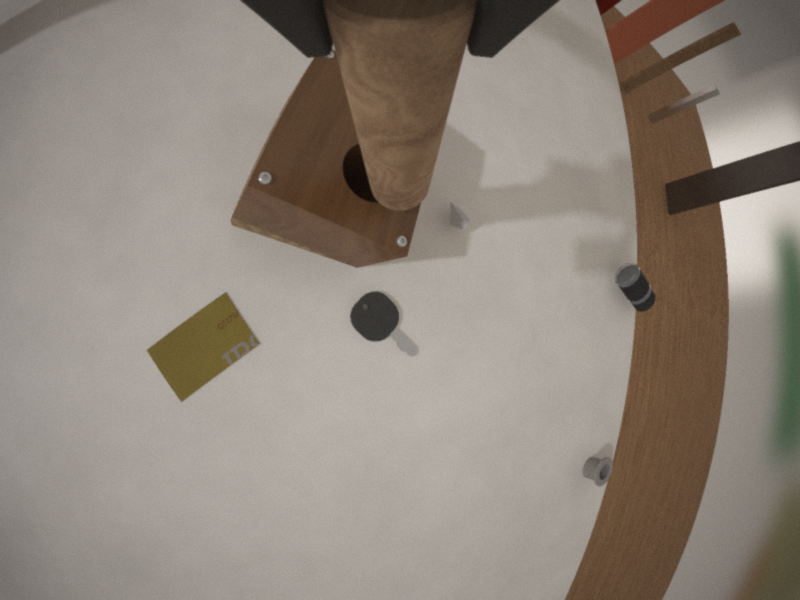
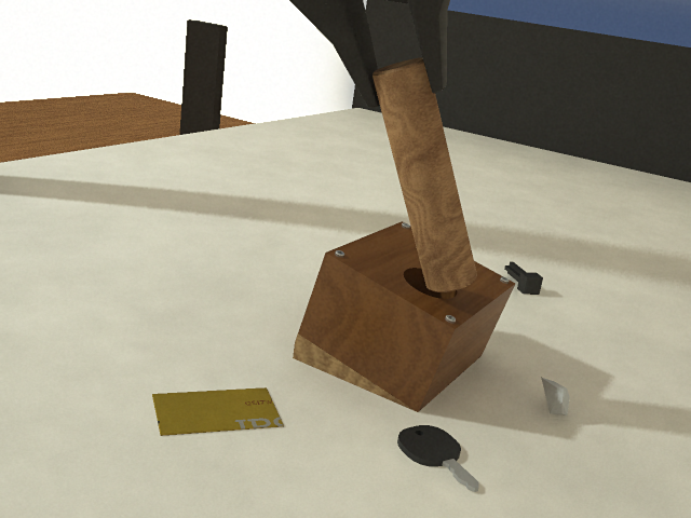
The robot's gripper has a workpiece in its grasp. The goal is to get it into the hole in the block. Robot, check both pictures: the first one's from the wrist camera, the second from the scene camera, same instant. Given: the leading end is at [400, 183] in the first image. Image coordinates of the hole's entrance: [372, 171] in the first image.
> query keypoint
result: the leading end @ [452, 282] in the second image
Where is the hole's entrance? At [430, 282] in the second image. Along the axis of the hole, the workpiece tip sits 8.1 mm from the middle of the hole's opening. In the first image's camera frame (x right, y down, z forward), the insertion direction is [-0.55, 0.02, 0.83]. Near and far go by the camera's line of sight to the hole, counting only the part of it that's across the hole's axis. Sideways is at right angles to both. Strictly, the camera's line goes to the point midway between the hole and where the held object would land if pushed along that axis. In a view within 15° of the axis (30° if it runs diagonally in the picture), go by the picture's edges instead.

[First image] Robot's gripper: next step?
Tilt the workpiece's back end 18 degrees toward the bottom of the picture and 29 degrees further from the camera, pivoting on its leading end. Move the workpiece 11.2 mm toward the top of the picture and 4.3 mm nearer to the camera. Then push it straight in.
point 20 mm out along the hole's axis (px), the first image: [395, 156]
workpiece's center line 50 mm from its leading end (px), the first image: [400, 134]
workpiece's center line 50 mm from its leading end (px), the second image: [429, 191]
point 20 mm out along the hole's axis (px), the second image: [443, 250]
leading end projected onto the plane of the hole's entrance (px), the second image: [446, 295]
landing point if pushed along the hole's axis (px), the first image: [390, 188]
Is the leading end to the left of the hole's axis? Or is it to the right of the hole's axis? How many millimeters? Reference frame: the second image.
right, 10.3 mm
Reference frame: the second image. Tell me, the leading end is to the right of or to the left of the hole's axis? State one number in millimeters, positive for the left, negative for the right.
-10.3
